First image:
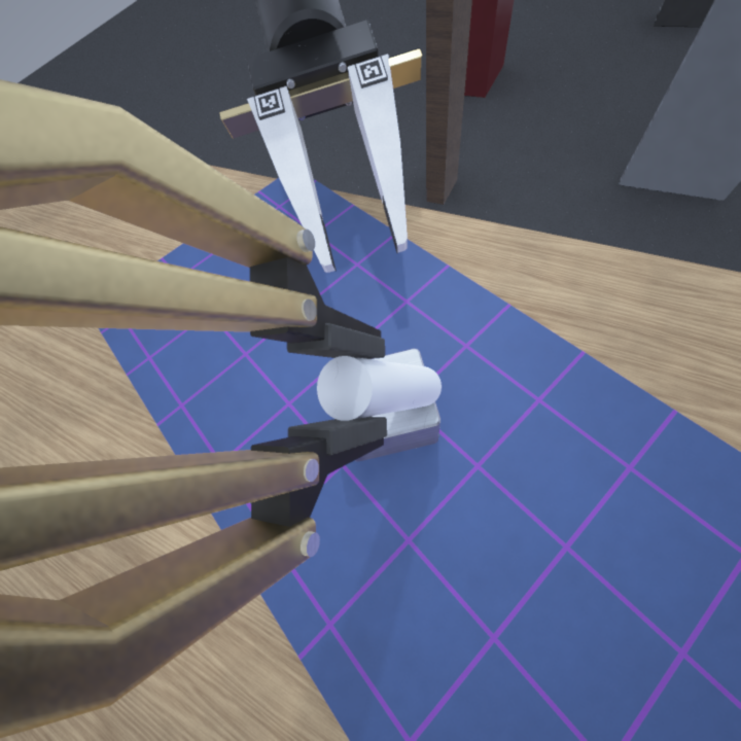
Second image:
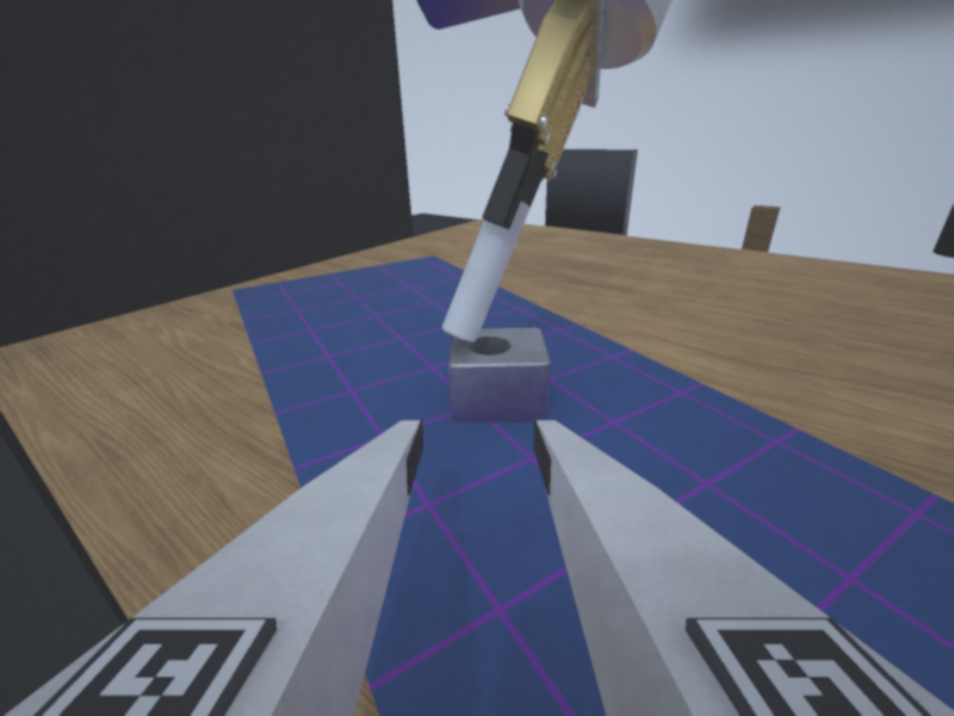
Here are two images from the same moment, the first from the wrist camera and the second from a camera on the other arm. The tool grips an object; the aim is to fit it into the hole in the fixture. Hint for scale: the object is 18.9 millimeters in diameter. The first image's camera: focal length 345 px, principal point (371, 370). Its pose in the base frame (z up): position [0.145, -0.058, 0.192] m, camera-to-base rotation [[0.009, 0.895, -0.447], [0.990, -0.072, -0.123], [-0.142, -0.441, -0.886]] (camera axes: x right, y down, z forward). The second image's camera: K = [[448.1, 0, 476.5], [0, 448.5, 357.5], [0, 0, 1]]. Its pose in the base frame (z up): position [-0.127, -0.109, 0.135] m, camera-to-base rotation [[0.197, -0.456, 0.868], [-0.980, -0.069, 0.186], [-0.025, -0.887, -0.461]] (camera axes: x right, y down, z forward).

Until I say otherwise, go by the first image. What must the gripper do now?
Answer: Tilt the object's top 21 deg to the right and 21 deg further from the camera, pivoting on its leading end. Move the object 16.4 mm to the left and 1.8 mm further from the camera. Then guide it straight in.
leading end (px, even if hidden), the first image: (422, 386)
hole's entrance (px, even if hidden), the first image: (389, 391)
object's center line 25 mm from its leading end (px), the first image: (403, 386)
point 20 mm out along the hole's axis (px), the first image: (384, 373)
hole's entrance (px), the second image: (489, 345)
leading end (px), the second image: (458, 335)
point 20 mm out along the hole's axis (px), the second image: (488, 309)
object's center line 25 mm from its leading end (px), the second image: (476, 290)
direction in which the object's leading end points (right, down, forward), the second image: [-0.38, 0.91, 0.15]
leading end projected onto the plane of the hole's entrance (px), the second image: (458, 343)
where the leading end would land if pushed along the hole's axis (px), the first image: (422, 390)
